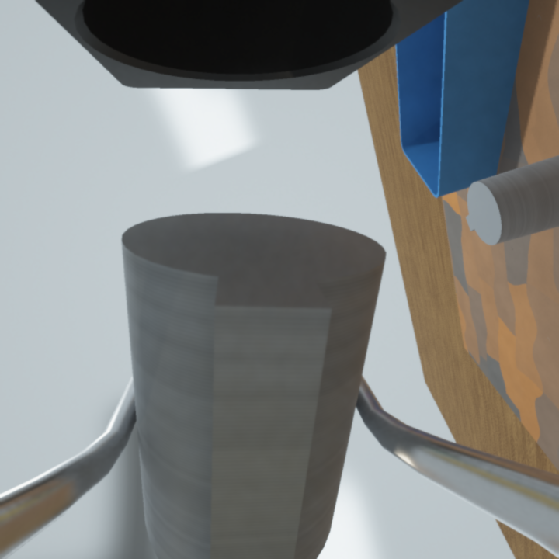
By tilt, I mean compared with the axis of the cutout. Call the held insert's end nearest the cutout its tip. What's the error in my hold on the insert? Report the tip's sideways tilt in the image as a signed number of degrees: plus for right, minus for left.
5°
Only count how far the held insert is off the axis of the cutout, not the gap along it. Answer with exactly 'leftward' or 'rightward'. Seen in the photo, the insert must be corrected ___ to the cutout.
leftward
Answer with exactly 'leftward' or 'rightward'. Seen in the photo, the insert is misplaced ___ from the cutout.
rightward
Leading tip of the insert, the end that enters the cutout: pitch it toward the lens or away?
Away
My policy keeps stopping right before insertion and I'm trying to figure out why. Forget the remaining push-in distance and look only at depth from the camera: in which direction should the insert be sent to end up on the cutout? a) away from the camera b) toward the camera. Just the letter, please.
a
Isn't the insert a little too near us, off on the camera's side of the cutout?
Yes
